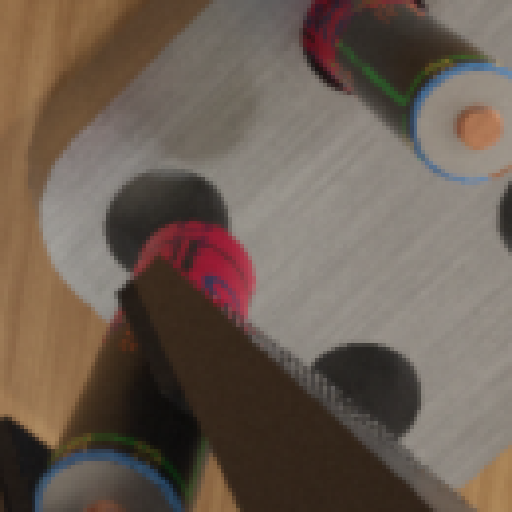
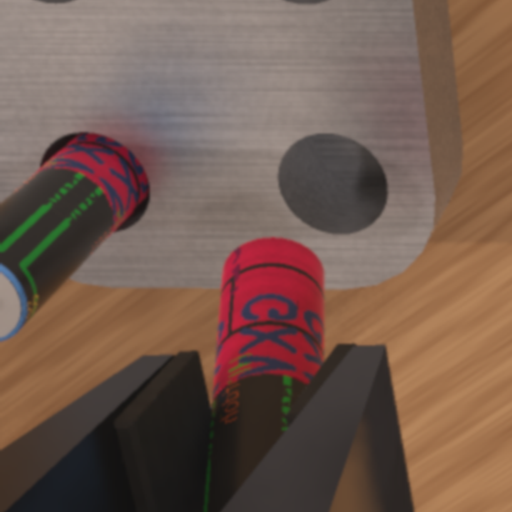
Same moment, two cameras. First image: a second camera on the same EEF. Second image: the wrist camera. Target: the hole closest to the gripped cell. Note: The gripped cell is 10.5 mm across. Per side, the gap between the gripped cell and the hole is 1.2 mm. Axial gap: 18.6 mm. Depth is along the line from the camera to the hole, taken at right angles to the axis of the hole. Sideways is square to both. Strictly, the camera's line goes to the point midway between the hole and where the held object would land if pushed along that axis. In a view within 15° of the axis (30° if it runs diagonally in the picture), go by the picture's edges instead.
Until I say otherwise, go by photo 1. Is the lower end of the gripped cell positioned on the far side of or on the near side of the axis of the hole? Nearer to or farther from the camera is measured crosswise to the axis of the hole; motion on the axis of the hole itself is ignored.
Near side
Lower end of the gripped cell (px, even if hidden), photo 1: (197, 272)
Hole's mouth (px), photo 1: (167, 226)
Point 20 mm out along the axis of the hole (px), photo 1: (207, 305)
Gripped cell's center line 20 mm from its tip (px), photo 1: (163, 368)
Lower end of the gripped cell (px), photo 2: (274, 273)
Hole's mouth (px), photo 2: (333, 184)
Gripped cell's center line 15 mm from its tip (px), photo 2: (270, 366)
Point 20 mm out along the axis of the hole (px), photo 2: (280, 259)
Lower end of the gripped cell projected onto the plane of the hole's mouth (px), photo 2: (323, 203)
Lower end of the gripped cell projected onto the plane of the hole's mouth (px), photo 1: (160, 202)
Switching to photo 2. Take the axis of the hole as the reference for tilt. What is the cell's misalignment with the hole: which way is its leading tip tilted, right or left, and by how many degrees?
Left, 14 degrees
